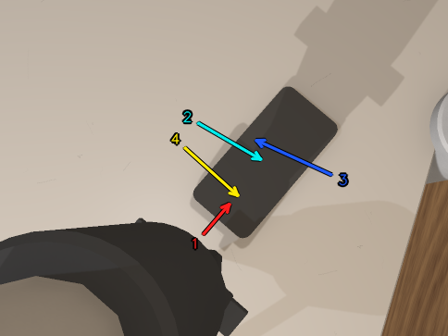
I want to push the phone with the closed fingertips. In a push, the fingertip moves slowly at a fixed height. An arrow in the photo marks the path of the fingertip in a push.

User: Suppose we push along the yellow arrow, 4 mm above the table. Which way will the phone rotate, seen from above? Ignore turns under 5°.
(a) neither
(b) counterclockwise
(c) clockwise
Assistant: b
